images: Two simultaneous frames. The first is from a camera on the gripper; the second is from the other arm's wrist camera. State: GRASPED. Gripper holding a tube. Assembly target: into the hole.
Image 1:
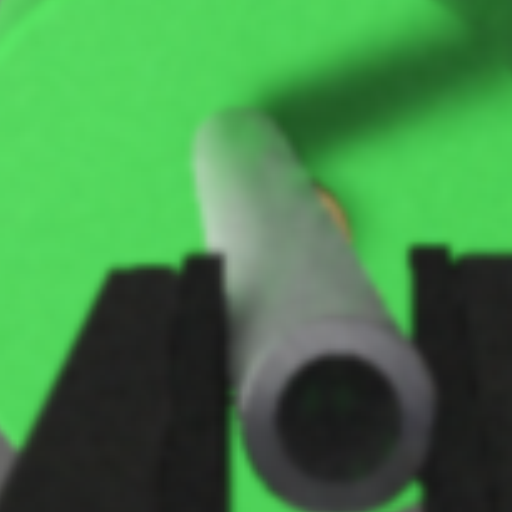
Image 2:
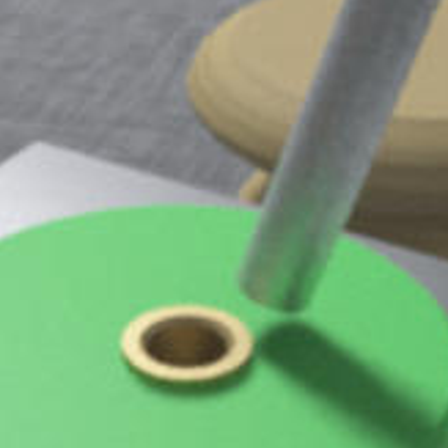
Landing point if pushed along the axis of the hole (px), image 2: [272, 310]
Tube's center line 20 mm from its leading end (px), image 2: [331, 146]
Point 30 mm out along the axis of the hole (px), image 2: [186, 109]
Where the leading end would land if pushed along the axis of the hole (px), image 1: [239, 141]
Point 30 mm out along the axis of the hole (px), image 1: [275, 387]
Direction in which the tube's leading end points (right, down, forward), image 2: [-0.28, 0.79, 0.54]

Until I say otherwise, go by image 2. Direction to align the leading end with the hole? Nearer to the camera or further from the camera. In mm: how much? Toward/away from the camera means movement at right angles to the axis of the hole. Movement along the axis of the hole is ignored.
7.0 mm nearer

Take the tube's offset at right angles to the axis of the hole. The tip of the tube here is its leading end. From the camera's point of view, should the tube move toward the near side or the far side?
Toward the near side.
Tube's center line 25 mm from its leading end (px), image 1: [249, 180]

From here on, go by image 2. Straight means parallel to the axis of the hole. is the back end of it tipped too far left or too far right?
right

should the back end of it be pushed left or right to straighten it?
left
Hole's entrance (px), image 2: [187, 341]
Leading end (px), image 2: [273, 289]
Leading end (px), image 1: [238, 152]
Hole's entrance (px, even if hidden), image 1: [278, 245]
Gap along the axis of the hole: 3.0 mm
